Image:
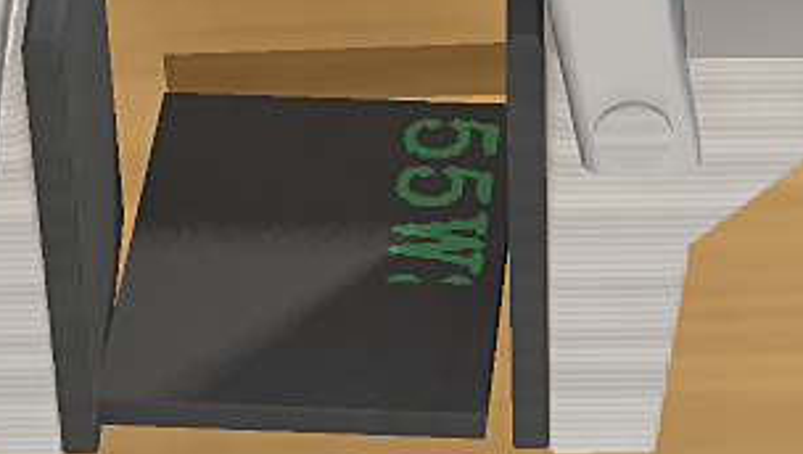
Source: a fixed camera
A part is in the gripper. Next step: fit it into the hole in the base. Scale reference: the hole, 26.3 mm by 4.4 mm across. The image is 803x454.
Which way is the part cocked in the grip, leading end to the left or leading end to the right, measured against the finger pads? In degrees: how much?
right, 4°

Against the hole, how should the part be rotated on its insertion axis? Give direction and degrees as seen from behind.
Anticlockwise 2°

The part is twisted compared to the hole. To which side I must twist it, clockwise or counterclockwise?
Counterclockwise

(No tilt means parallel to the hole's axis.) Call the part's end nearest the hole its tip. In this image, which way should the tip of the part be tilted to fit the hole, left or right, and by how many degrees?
Left, 4 degrees

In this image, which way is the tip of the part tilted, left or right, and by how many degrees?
Right, 4 degrees

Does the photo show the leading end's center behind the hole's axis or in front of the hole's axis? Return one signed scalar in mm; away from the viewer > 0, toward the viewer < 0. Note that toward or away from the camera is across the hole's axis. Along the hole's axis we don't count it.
0.2

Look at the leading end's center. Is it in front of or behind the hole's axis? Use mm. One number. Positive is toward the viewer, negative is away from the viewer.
-0.2
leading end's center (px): (343, 108)
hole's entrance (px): (360, 73)
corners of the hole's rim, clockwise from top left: (162, 54), (553, 40), (555, 92), (168, 106)
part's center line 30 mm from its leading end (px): (293, 400)
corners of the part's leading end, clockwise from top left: (164, 90), (522, 102), (522, 127), (166, 115)
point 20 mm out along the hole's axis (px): (351, 259)
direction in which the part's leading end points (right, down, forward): [0.07, -0.63, 0.78]
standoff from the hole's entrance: 3.8 mm
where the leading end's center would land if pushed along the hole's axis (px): (345, 75)
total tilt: 4°
